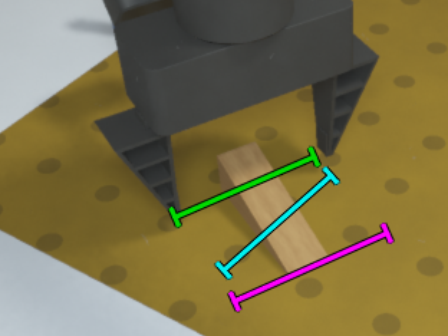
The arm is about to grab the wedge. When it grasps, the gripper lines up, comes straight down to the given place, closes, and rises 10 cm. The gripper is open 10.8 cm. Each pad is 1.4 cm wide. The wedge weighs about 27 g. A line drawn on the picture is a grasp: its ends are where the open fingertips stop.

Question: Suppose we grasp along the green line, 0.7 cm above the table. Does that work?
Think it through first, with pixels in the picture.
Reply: Open fingertips: [175, 217] and [314, 156]
Way in: clear.
The fingers overlap it by 2.2 cm from their tips.
Width at the pads: 2.8 cm
Once gripped, the pads press on it head-on.
Weight: about 27 g
Center of mass: [262, 200], 2.1 cm horizontally from the middle of where it's gripped
The pads can hold that.
Answer: Yes.
